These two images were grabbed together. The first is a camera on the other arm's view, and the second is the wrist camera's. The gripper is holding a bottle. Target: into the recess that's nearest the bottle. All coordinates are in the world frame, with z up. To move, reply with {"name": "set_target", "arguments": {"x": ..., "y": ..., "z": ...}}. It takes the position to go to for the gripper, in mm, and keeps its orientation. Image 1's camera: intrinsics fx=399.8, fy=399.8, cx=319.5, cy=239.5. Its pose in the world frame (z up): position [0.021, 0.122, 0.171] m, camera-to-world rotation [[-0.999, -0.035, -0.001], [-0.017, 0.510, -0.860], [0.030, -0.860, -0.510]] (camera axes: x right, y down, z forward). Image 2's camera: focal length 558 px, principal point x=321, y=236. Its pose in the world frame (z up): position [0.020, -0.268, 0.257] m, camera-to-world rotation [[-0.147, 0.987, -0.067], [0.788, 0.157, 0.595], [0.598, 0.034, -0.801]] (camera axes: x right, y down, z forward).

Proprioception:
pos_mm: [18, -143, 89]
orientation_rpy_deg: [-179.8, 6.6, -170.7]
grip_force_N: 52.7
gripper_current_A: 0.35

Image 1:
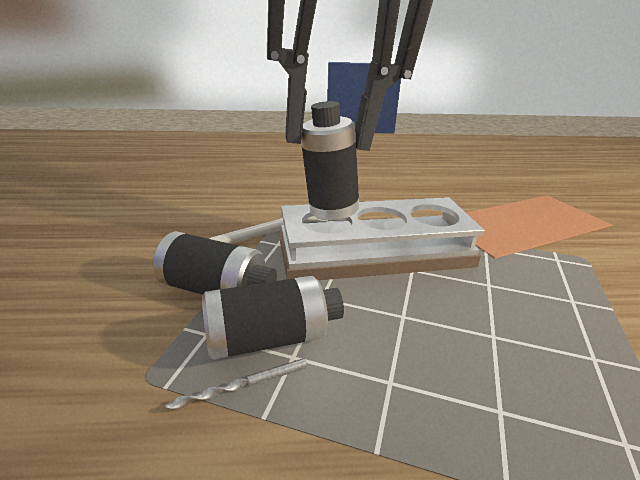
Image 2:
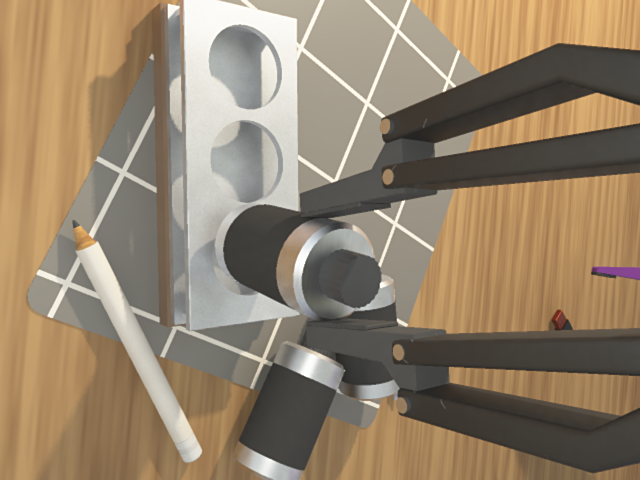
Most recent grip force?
52.7 N
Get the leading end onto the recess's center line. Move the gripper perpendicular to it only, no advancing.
{"name": "set_target", "arguments": {"x": 23, "y": -139, "z": 89}}
